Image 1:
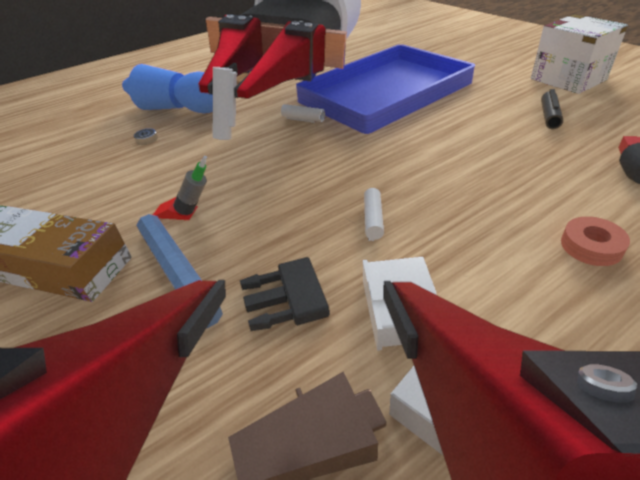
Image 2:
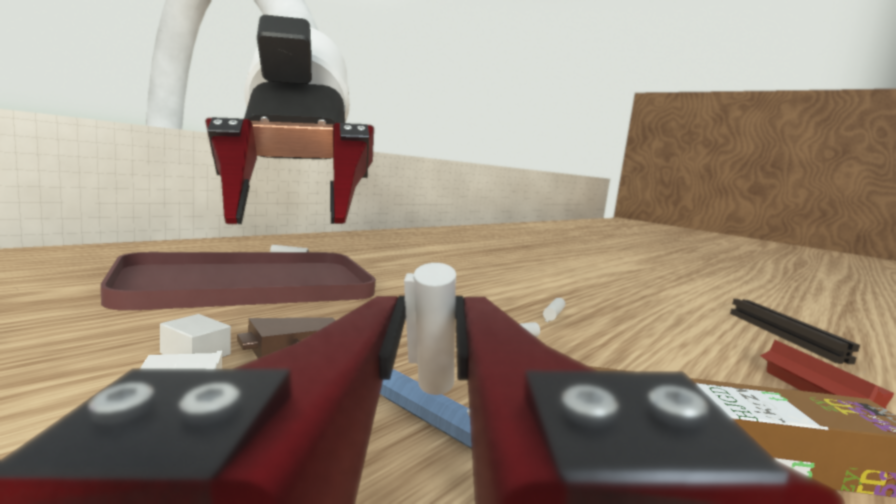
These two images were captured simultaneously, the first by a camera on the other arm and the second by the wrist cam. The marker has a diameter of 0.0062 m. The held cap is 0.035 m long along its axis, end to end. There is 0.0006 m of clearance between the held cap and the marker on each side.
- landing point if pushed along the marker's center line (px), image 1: (213, 156)
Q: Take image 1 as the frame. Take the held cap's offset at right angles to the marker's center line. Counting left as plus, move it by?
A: 4 mm
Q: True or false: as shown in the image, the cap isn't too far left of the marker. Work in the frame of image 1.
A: True
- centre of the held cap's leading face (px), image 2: (436, 381)
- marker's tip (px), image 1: (205, 156)
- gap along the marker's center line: 14 mm
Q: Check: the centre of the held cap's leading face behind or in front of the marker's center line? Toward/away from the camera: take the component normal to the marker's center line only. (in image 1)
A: behind
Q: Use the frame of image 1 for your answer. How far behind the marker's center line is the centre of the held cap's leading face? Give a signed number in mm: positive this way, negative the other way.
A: +3
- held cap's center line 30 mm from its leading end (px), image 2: (435, 291)
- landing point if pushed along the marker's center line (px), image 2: (459, 422)
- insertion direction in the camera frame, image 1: [-0.48, 0.58, 0.66]
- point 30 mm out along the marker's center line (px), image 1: (223, 114)
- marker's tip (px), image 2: (469, 409)
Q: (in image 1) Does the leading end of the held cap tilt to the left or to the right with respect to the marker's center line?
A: right
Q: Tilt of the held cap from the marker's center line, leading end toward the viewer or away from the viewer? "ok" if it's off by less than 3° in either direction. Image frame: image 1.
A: toward
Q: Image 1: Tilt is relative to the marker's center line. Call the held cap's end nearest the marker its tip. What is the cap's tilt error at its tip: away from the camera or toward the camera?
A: The tip is off by 24° toward the camera.
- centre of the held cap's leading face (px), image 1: (222, 138)
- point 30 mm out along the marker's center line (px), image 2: (420, 322)
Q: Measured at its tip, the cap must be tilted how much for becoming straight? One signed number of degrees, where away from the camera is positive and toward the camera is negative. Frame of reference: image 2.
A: -26°
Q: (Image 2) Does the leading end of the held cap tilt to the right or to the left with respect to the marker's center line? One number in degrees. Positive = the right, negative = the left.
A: -21
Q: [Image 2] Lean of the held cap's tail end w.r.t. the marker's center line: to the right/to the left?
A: right
